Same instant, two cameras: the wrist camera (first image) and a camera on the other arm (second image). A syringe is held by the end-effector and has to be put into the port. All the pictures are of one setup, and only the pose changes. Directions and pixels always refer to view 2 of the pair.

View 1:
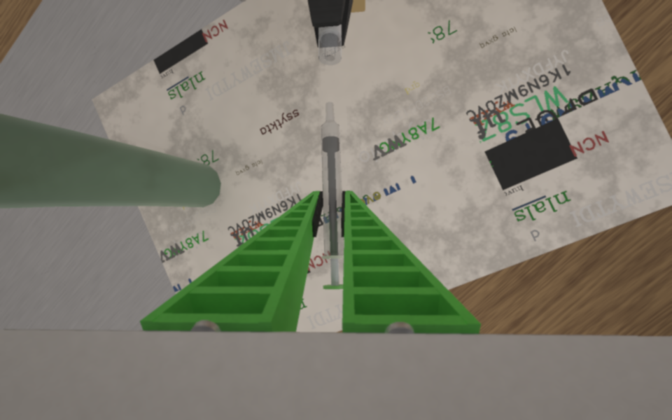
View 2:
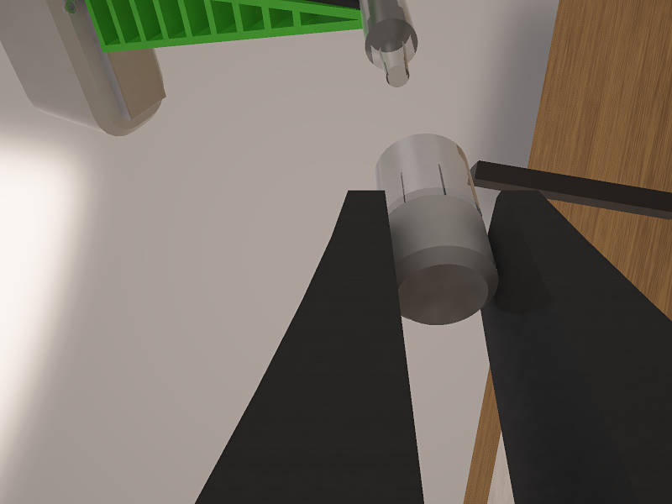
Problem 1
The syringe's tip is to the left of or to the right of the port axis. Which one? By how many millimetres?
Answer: Left, 1.2 mm
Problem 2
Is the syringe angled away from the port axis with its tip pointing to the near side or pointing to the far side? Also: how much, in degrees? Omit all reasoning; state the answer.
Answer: Near side, 2°
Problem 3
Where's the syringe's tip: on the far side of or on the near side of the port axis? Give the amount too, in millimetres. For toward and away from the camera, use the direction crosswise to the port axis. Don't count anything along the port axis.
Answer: Near side, 0.3 mm
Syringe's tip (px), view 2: x=397, y=76

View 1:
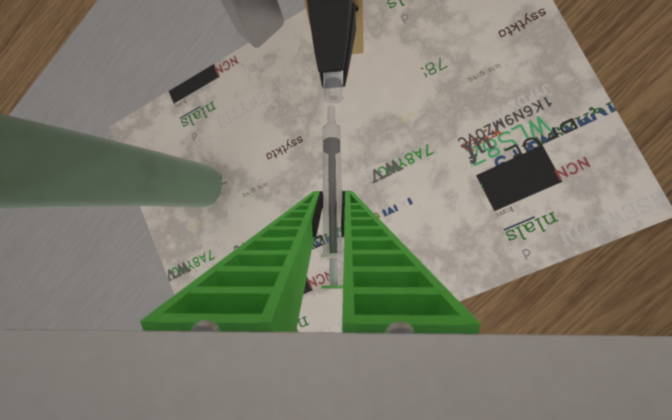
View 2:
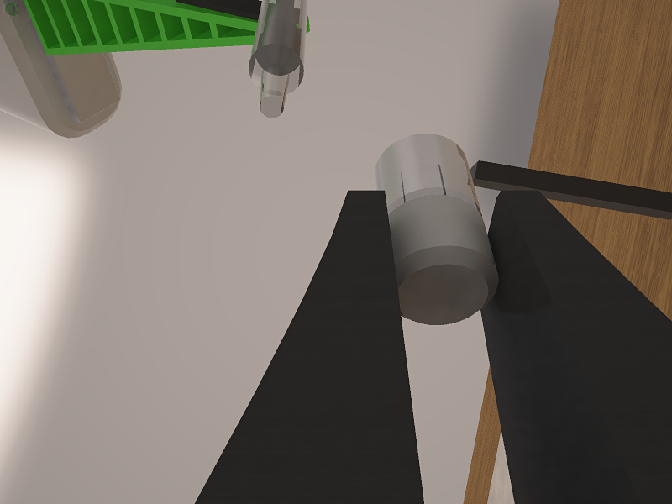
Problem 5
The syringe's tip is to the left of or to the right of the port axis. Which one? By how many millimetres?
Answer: Left, 23.8 mm
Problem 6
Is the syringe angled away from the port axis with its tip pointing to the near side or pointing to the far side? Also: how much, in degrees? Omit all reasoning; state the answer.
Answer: Near side, 1°
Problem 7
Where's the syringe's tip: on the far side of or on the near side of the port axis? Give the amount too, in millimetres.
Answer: Far side, 1.5 mm
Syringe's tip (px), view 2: x=271, y=107

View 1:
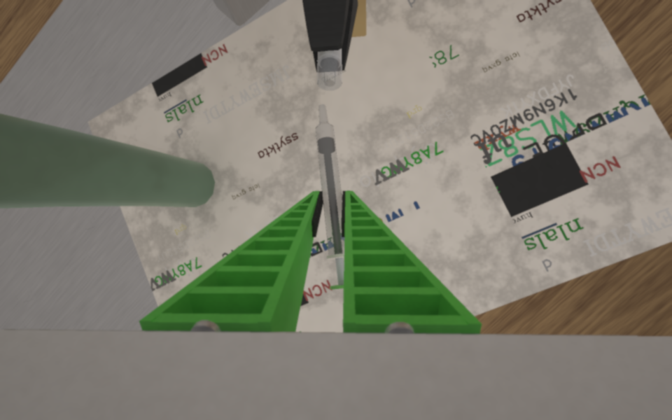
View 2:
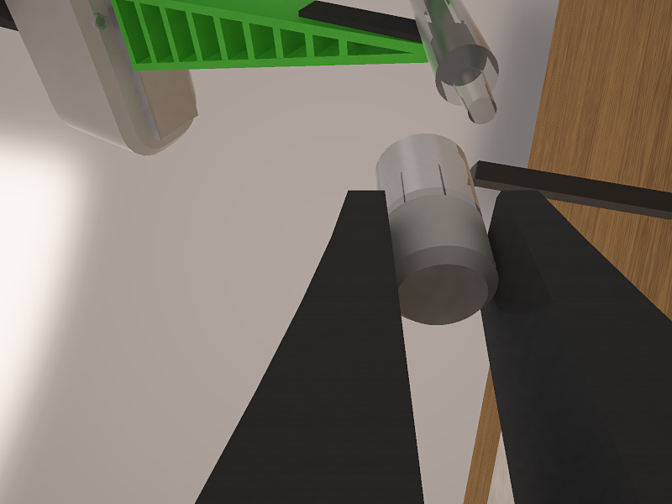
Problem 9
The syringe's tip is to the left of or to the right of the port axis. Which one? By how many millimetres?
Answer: Right, 10.7 mm
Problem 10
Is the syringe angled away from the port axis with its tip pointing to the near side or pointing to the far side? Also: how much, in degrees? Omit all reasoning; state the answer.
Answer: Near side, 6°
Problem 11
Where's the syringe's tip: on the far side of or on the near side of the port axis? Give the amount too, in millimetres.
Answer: Near side, 2.2 mm
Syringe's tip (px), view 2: x=482, y=111

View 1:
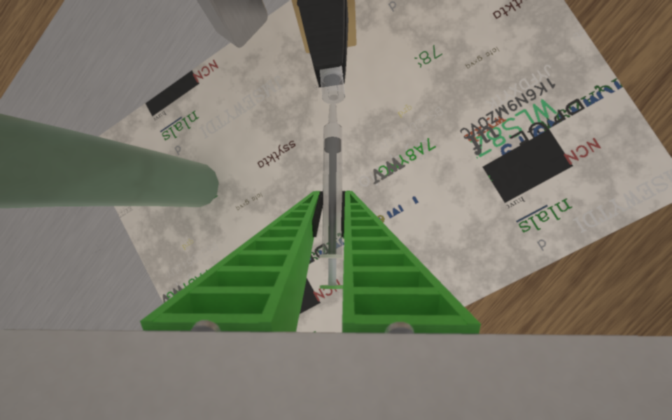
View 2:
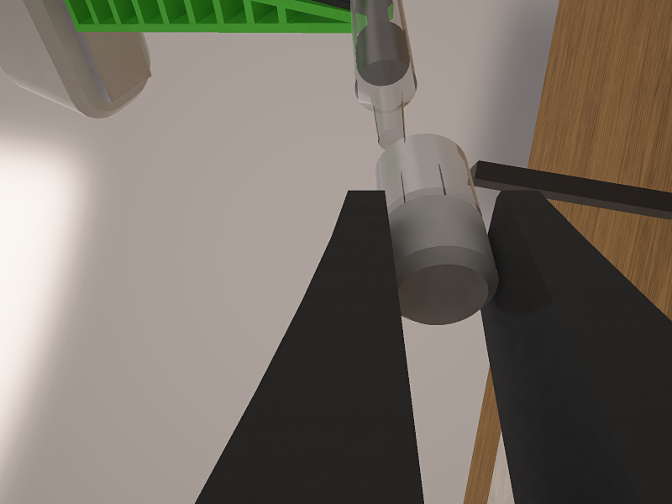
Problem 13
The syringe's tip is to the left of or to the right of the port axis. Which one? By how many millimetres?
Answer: Left, 3.6 mm
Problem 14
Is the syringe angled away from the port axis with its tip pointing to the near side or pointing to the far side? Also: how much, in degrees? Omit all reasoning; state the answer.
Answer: Far side, 5°
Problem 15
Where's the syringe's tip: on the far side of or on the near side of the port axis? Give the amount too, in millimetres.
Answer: Near side, 1.5 mm
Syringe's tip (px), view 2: x=391, y=139
